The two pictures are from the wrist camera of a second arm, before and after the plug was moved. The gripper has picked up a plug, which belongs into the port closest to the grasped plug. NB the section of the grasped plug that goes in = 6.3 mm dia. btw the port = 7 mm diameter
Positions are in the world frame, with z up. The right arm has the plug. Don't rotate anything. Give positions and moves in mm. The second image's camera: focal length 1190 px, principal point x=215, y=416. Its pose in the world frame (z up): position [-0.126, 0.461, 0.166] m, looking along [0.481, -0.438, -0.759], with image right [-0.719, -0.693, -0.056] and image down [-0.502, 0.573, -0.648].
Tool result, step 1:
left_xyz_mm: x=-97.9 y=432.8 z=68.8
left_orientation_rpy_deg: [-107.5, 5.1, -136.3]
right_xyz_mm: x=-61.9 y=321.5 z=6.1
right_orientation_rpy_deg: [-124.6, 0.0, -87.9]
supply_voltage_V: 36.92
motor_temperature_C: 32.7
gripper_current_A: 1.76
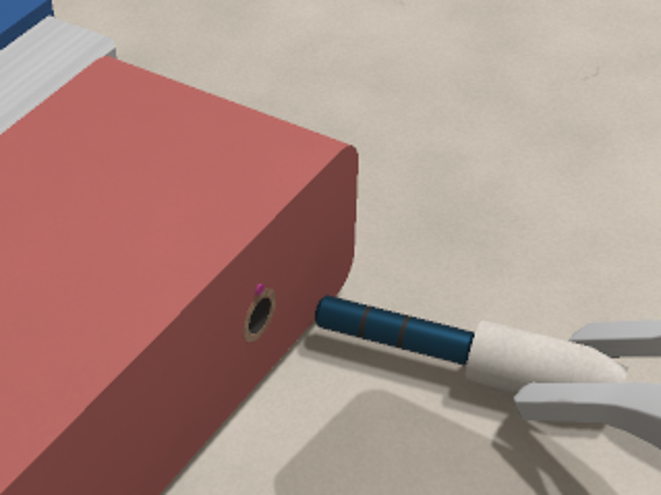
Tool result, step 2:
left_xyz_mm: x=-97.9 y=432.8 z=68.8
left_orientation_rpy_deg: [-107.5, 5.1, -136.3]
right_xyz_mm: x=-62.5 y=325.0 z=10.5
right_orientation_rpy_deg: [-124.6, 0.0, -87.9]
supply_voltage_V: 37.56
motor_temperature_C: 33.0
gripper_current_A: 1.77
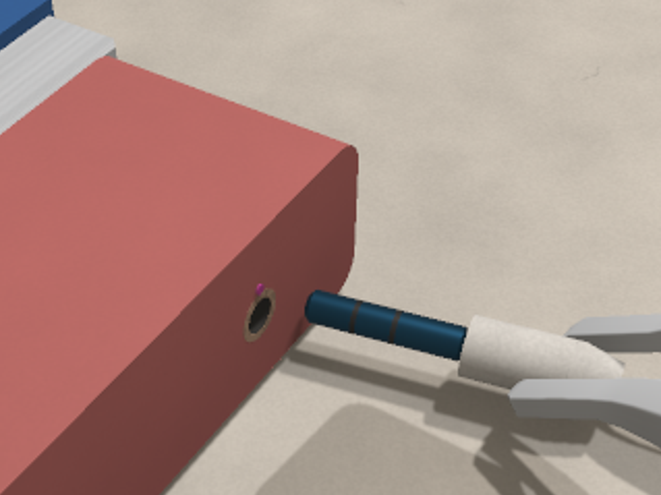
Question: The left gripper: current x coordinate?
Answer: -97.9
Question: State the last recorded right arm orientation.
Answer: [-124.6, 0.0, -87.9]
